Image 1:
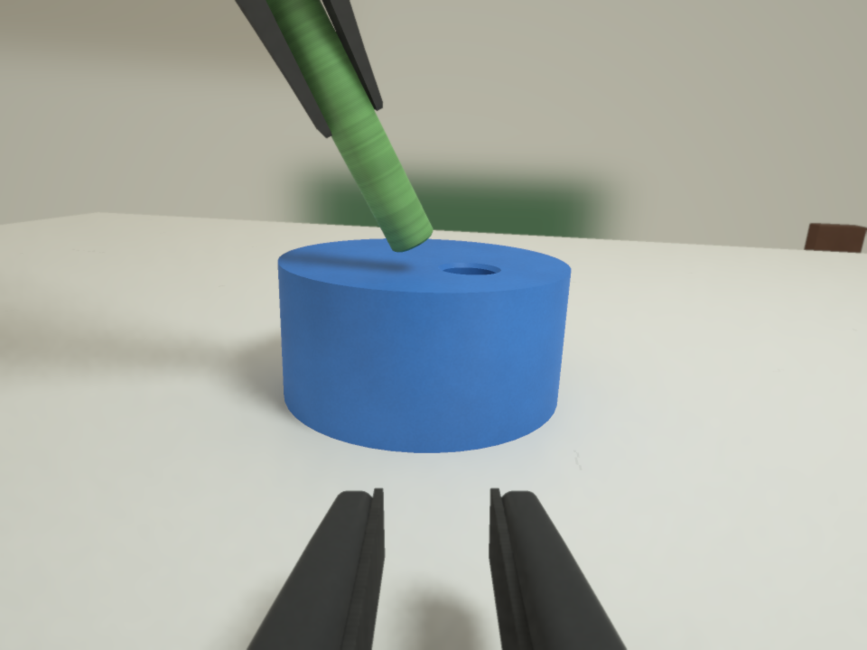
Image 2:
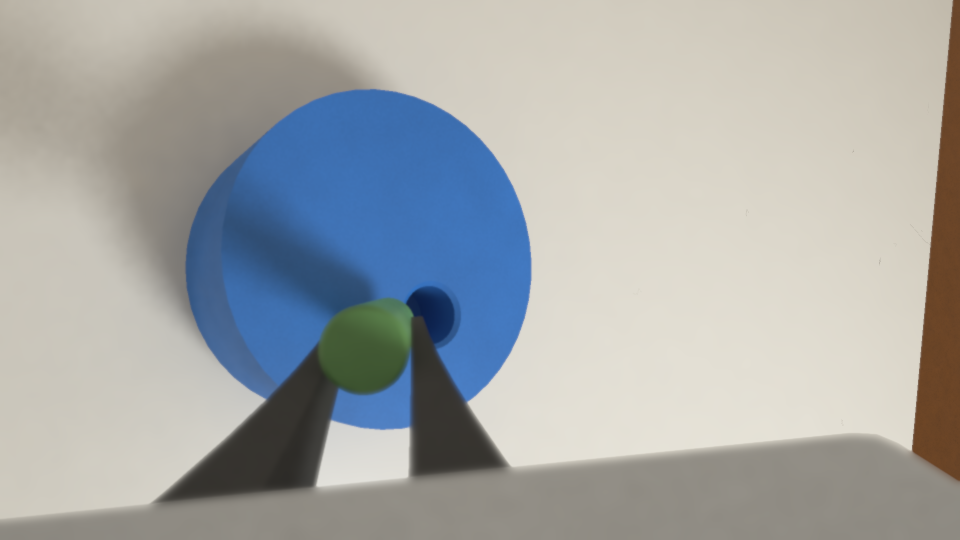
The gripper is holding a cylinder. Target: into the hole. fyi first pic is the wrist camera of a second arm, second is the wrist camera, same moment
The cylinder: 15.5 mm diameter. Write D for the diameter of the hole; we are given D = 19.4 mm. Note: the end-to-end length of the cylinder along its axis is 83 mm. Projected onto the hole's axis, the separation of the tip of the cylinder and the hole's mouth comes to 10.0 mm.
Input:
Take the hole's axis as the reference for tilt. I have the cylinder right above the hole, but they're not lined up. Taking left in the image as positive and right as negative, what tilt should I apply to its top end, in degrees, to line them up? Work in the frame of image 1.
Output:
-27°

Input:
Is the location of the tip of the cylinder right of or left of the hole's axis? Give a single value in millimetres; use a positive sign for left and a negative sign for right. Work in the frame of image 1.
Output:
19.6

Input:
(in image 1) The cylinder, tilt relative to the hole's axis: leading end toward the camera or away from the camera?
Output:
Away

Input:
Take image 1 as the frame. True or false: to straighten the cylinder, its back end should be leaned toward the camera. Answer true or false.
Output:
false

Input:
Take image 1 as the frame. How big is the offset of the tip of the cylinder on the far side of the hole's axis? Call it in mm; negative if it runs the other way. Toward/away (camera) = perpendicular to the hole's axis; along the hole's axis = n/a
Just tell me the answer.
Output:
-7.7
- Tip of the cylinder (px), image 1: x=413, y=241
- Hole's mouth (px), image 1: x=469, y=268
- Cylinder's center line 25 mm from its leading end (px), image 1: x=378, y=174
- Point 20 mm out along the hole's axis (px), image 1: x=472, y=211
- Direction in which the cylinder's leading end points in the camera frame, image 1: [0.43, 0.80, 0.42]
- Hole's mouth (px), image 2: x=432, y=314
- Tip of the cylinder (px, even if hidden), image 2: x=388, y=323
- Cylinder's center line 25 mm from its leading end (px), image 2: x=383, y=328
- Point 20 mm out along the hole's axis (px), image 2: x=465, y=313
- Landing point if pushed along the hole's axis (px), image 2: x=373, y=324
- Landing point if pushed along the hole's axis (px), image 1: x=412, y=270

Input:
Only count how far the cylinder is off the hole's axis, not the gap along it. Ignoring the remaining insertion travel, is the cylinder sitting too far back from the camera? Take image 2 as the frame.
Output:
No.

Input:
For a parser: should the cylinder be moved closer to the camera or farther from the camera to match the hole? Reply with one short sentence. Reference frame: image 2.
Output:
It should be moved farther from the camera.
